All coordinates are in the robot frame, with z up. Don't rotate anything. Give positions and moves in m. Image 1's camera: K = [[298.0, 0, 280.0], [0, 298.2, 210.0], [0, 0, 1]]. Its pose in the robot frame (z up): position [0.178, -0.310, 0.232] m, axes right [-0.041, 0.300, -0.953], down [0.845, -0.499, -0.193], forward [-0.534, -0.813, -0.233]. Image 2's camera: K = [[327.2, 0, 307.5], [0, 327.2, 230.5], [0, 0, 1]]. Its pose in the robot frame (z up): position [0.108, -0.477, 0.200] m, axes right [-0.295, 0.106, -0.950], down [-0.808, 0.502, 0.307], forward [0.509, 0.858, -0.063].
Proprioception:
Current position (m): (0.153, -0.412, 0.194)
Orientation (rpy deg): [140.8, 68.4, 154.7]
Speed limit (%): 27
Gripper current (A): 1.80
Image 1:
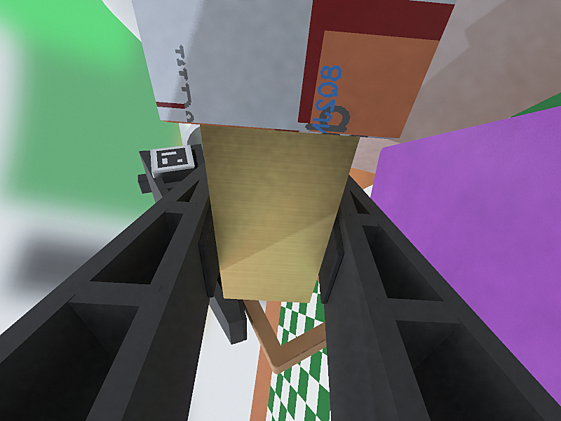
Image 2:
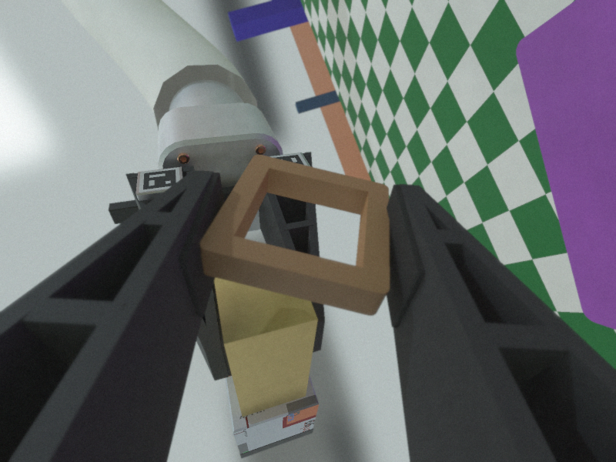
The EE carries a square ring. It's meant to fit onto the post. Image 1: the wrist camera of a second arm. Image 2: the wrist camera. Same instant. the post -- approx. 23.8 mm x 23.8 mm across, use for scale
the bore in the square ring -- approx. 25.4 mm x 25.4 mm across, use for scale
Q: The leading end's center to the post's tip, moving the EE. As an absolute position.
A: (0.150, -0.395, 0.209)
